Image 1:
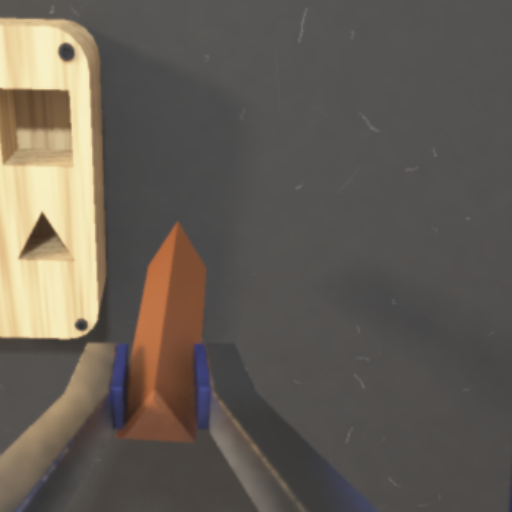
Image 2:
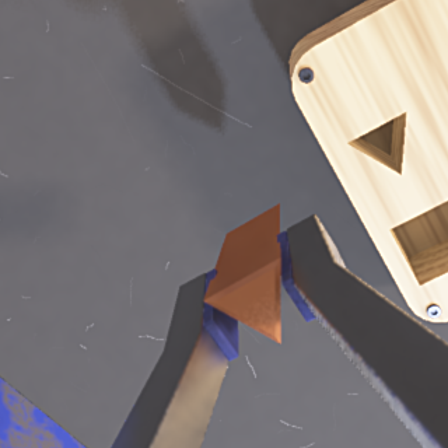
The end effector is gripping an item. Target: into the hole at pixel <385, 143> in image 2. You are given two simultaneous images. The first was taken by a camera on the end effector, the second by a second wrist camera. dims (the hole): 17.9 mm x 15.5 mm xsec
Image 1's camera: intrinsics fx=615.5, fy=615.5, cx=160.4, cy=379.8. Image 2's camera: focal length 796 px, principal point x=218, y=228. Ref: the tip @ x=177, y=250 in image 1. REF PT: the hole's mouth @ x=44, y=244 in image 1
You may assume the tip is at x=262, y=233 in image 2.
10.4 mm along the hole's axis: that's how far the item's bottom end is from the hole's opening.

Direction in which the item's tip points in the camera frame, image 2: [0.07, -0.18, 0.98]
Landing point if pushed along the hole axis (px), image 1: x=177, y=237
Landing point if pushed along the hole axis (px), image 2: x=262, y=220
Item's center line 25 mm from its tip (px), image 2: x=259, y=252
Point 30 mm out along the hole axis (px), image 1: x=25, y=285
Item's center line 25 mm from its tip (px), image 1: x=171, y=300
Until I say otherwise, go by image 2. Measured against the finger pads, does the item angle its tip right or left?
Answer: Left
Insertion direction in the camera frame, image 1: [0.01, -0.55, 0.84]
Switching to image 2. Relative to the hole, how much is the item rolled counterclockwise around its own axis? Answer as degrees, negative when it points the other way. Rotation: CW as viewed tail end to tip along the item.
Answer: +1
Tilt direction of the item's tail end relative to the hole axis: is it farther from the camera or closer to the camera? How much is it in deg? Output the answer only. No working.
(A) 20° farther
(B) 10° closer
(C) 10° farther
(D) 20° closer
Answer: B
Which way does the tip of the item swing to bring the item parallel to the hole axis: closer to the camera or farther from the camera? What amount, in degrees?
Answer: 10° closer
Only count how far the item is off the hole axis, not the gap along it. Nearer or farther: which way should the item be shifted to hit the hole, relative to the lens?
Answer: Nearer
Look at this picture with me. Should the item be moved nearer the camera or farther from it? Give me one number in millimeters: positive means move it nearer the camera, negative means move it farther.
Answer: +13.9 mm
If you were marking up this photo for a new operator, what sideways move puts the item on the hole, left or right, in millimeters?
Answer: Right, 37.5 mm
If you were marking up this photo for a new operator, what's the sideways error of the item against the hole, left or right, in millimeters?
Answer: Left, 37.5 mm
